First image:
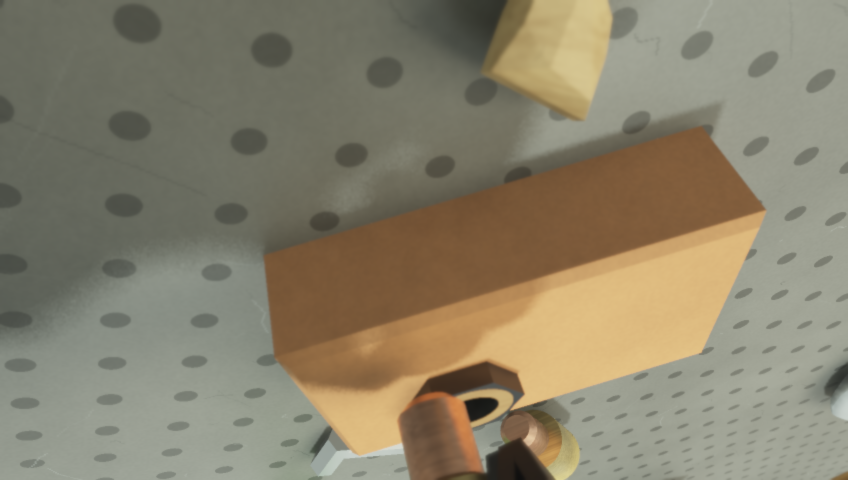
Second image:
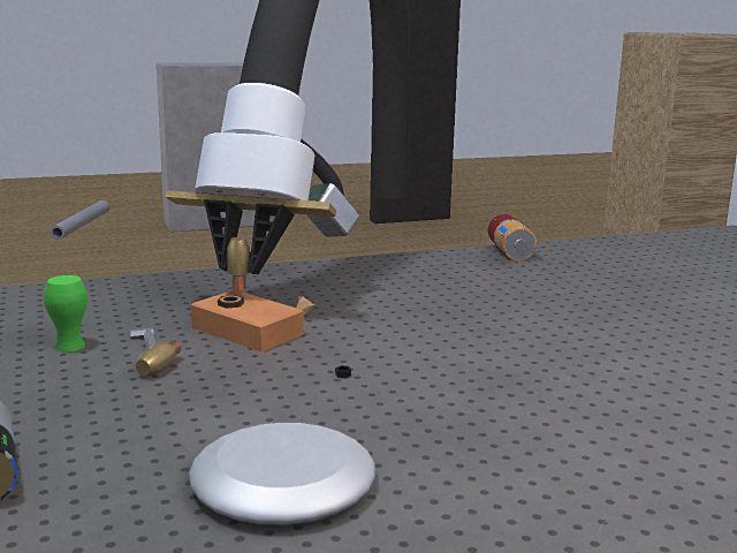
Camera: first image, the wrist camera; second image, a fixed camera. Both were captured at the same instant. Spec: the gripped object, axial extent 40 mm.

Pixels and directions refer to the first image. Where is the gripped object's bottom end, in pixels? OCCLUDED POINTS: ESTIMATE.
[428, 404]
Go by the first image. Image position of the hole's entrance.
[468, 411]
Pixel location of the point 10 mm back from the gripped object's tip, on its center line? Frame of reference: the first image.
[445, 469]
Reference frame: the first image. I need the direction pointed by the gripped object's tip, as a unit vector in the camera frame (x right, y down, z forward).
[-0.24, -0.76, 0.61]
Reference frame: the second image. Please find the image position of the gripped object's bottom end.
[239, 289]
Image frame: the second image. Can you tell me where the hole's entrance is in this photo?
[230, 299]
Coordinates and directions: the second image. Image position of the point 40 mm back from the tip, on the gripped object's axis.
[238, 239]
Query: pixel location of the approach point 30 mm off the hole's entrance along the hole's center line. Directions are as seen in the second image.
[229, 260]
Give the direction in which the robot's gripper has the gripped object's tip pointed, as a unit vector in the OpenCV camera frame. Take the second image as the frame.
[-0.03, 0.96, 0.28]
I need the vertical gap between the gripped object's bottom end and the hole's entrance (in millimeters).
2.5 mm
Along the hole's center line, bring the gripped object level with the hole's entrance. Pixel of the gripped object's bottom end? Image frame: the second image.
[239, 293]
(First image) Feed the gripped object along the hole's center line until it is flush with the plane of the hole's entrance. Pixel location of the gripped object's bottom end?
[424, 389]
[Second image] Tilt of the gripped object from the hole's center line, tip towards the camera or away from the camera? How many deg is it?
Towards, 0.7 degrees
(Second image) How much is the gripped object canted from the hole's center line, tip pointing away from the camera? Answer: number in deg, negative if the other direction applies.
-0.7
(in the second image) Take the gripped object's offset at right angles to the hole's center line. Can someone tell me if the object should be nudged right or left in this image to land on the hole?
It should be nudged left.
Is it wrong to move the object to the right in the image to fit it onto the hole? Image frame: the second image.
Yes
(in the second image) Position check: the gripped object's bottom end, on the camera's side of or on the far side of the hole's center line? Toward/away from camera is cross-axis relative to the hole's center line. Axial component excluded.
Far side
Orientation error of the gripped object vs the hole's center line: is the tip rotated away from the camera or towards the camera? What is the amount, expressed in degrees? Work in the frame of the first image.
Away, 1.0 degrees
